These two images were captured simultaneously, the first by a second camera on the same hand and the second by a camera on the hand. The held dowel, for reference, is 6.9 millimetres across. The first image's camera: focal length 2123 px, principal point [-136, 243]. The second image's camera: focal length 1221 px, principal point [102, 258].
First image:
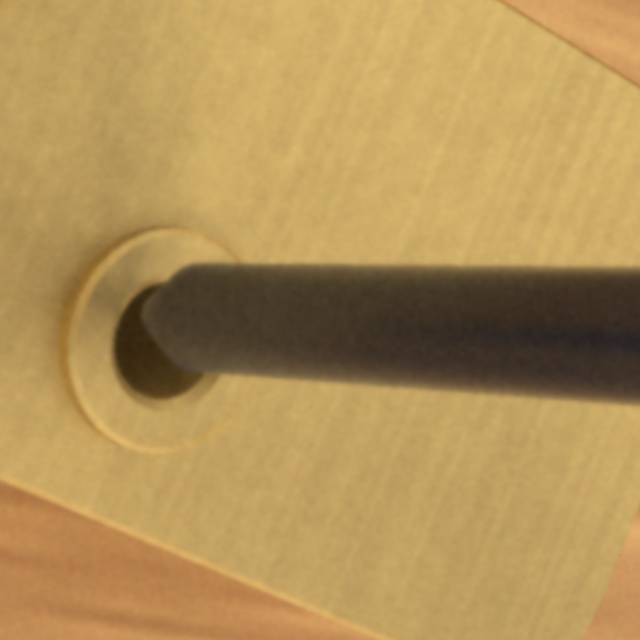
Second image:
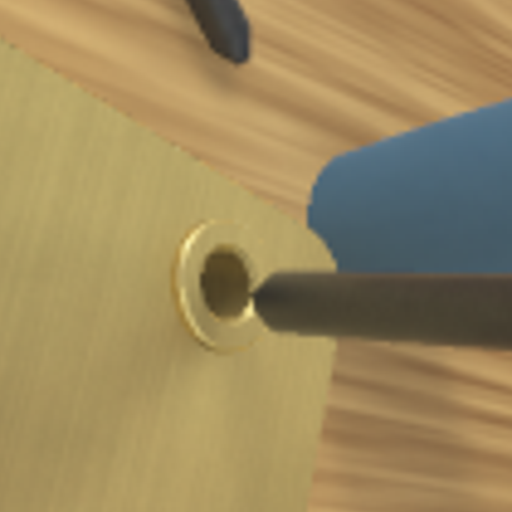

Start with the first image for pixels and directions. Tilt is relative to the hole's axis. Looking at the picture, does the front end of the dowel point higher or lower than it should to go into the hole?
lower
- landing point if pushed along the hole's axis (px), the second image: [247, 302]

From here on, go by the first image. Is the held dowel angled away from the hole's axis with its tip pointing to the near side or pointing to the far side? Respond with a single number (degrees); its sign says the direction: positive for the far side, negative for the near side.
-6

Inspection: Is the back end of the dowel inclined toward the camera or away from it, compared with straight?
The back end is inclined 6° away from the camera.
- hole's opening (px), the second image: [230, 284]
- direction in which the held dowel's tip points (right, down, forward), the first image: [-0.53, 0.00, 0.85]
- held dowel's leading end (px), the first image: [156, 315]
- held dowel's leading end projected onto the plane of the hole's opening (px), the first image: [141, 311]
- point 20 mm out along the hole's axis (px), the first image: [359, 396]
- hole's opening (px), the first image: [171, 342]
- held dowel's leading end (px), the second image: [258, 301]
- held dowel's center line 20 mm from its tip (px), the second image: [389, 306]
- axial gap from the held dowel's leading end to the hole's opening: 1.8 mm
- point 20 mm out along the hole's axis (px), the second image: [374, 264]
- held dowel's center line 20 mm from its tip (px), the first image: [384, 325]

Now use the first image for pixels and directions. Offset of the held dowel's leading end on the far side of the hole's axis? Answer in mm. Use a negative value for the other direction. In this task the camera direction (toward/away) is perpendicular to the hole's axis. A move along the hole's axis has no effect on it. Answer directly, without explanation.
-2.8

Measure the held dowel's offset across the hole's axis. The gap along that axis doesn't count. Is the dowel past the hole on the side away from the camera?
No
